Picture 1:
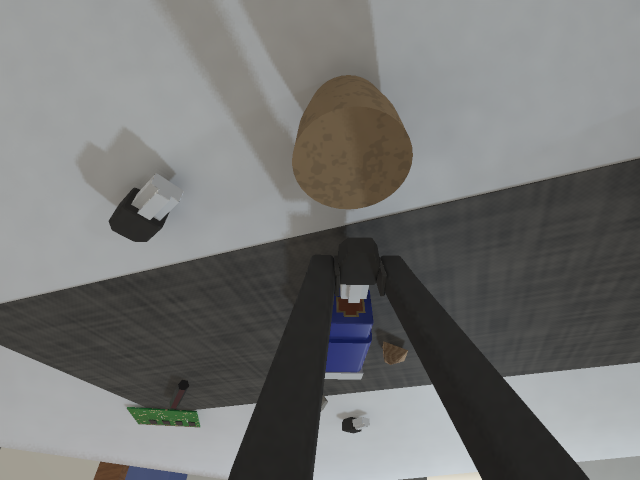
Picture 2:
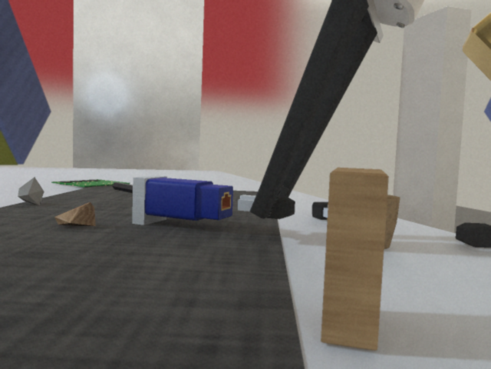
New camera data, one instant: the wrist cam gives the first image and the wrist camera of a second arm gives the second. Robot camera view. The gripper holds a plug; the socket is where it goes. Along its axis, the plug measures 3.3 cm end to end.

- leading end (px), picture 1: [353, 293]
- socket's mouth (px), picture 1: [350, 304]
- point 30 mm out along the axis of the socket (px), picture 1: [358, 266]
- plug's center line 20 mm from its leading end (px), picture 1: [357, 266]
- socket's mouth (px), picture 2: [226, 202]
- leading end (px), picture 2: [241, 203]
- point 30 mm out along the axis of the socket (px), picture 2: [270, 206]
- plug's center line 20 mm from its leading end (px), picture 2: [271, 206]
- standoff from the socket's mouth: 10 mm
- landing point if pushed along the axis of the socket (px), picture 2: [226, 202]
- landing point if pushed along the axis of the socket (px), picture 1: [350, 305]
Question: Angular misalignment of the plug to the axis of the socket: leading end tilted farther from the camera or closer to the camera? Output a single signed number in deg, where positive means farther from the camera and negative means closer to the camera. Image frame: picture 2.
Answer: -2
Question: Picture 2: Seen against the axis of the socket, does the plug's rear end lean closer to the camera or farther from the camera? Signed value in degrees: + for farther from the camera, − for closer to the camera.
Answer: 2
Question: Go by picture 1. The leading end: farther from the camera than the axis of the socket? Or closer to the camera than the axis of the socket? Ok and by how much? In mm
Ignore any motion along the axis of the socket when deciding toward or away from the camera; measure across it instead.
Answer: 0 mm
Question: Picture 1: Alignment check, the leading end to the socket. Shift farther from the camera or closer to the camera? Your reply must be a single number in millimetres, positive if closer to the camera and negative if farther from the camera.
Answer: 0
